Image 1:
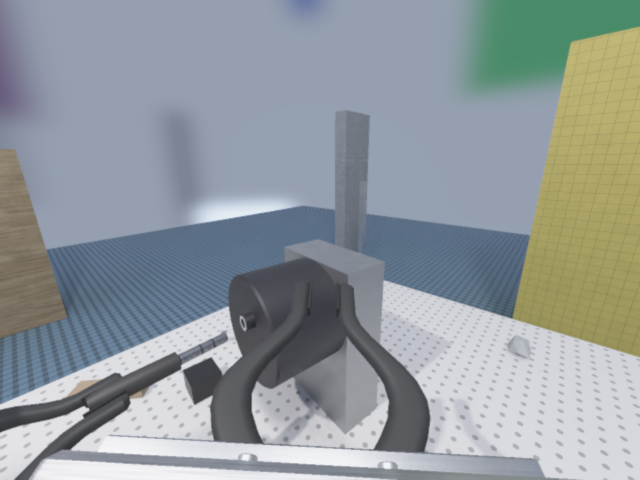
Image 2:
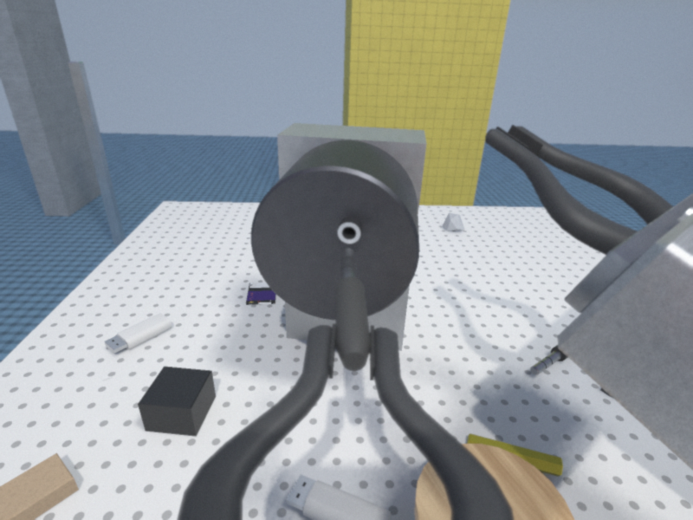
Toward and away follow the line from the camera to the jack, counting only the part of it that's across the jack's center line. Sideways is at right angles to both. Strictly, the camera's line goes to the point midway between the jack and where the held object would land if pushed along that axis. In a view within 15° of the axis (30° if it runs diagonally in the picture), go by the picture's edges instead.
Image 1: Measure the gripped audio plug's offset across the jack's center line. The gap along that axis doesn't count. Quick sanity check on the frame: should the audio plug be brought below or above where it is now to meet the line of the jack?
Above
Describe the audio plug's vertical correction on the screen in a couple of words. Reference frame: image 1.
Move it up
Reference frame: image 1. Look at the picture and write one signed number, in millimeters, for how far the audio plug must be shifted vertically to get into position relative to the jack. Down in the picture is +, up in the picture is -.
-4.2 mm
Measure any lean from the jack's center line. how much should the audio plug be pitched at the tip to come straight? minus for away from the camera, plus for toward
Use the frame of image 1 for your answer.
+8°
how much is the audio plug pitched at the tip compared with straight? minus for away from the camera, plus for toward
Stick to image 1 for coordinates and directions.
-8°
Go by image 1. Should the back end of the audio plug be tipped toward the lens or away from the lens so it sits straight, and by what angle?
Away from the lens, 8°
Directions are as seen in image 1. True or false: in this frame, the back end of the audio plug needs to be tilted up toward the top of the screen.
True
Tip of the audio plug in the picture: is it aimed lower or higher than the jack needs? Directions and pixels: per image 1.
higher
